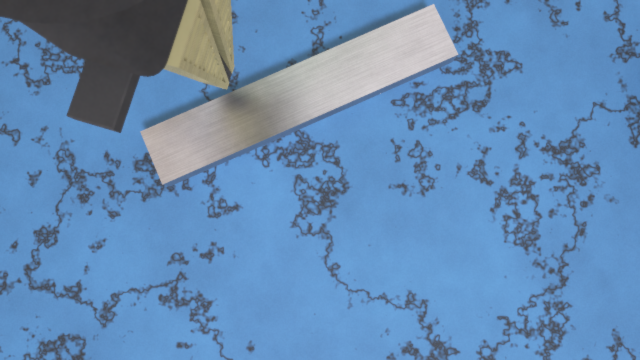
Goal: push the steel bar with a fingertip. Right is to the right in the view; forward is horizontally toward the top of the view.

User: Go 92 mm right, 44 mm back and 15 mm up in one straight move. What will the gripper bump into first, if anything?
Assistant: Nothing
